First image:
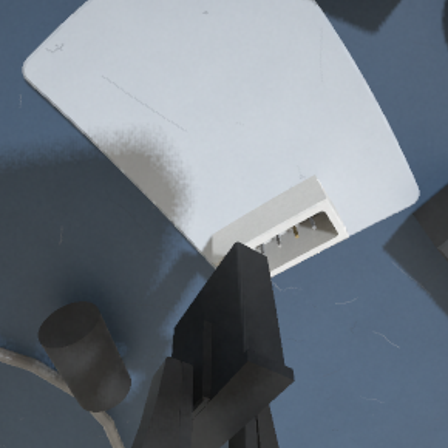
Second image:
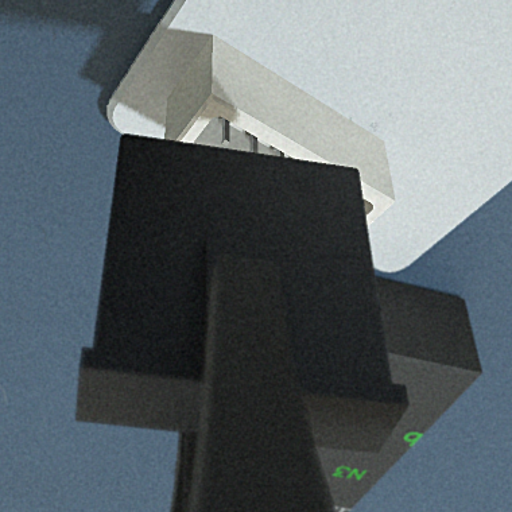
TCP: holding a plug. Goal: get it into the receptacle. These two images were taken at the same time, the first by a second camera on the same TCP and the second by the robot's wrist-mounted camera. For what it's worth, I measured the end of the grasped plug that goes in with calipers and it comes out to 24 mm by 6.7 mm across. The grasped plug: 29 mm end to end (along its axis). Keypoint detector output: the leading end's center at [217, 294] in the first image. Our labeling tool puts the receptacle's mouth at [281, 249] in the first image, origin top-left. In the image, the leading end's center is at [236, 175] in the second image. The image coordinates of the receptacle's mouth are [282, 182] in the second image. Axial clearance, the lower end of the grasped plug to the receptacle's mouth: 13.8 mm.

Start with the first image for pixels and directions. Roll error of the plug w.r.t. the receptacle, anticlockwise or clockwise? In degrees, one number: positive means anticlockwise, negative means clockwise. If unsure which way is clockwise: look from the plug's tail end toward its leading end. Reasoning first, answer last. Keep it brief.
Across its leading end, its midline runs from [201, 287] to [232, 301]
Matched to the receptacle, that would run from [206, 283] to [227, 305]
So it's rolled about 24° anticlockwise
So: 24
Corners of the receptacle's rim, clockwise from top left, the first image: [223, 265], [323, 209], [339, 235], [242, 287]
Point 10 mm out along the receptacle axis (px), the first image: [287, 277]
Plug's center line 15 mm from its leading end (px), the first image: [218, 351]
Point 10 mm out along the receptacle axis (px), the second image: [285, 238]
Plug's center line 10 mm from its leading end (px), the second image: [237, 244]
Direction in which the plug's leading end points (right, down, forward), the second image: [0.02, -0.79, 0.61]
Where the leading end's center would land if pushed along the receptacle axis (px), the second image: [235, 95]
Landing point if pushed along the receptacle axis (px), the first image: [216, 254]
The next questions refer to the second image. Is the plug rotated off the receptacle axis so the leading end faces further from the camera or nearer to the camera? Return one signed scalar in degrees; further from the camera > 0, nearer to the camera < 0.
0
